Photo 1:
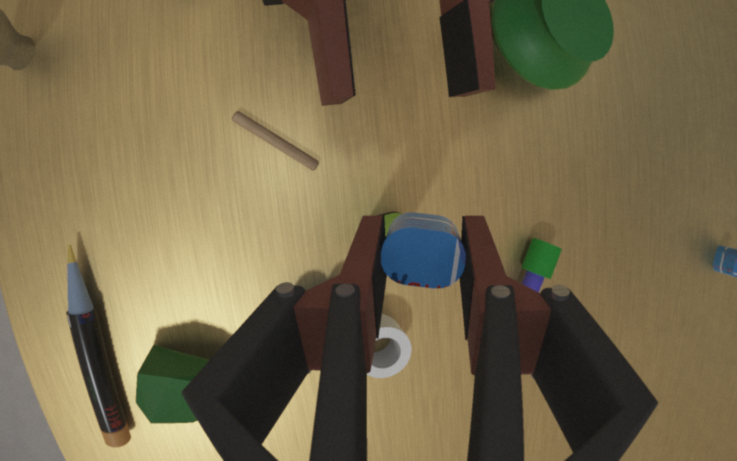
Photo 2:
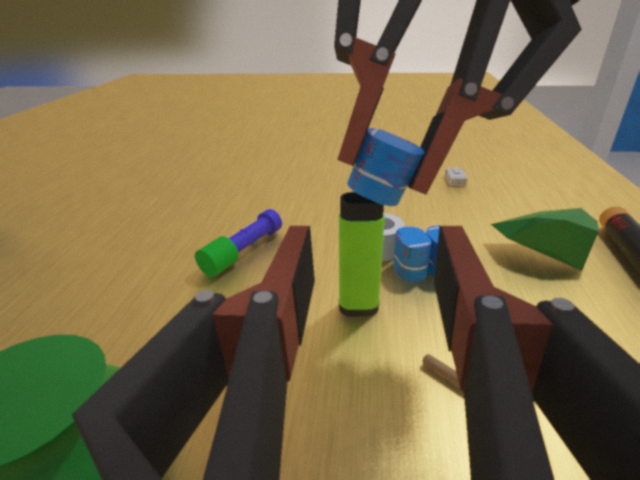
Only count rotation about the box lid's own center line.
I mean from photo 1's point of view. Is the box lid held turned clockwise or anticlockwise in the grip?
clockwise

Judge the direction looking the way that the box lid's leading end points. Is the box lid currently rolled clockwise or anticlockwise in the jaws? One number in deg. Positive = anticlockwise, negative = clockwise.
-6.7

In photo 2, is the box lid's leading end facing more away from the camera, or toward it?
away

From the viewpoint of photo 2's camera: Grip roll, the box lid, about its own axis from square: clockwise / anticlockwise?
clockwise

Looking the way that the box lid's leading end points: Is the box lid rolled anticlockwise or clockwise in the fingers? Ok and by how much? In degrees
clockwise, 6.7 degrees
